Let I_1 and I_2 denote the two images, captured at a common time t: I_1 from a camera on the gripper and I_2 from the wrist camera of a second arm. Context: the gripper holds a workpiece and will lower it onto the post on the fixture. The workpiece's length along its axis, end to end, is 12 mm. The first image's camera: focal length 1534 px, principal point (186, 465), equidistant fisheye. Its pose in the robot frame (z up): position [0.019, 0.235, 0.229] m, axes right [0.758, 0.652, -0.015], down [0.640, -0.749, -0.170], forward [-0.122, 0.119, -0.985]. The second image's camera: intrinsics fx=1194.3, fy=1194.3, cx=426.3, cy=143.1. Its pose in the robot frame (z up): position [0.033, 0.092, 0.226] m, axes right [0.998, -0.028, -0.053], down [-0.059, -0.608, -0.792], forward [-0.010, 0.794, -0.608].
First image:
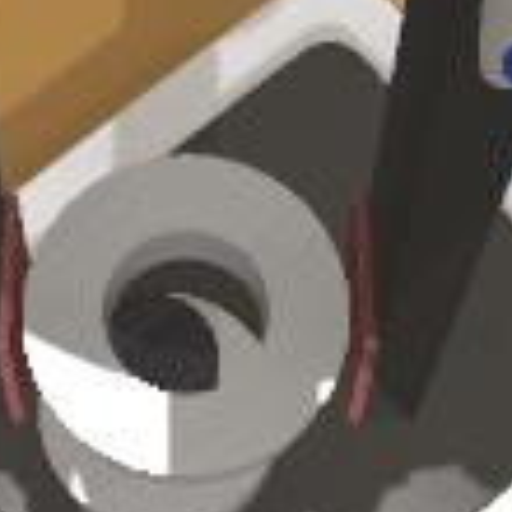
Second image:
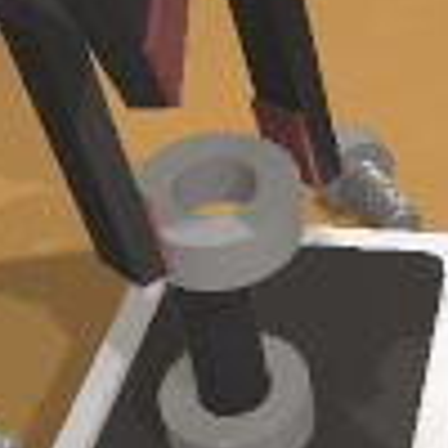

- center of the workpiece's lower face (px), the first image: (186, 333)
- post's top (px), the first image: (151, 357)
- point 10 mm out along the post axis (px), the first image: (148, 334)
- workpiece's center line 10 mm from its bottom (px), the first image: (186, 314)
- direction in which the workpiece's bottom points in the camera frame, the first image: [0.00, 0.10, 1.00]
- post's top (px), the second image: (212, 291)
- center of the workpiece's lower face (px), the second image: (221, 231)
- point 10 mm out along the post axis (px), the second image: (204, 253)
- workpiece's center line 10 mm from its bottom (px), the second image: (215, 192)
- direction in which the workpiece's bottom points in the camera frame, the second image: [-0.01, 0.77, 0.64]
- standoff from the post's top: 13.8 mm
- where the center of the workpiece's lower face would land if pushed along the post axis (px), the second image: (232, 283)
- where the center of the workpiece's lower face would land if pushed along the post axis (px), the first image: (188, 364)

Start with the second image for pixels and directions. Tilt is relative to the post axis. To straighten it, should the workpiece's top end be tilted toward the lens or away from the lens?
Away from the lens, 3 degrees.

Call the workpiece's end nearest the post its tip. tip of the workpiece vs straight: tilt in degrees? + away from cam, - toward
+3°

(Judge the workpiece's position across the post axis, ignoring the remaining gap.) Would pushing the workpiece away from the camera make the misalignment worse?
Yes

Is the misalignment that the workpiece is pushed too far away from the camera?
Yes

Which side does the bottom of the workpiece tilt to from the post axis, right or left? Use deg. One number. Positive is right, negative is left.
-3

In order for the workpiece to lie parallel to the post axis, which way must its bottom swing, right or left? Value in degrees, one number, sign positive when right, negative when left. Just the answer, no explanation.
+3
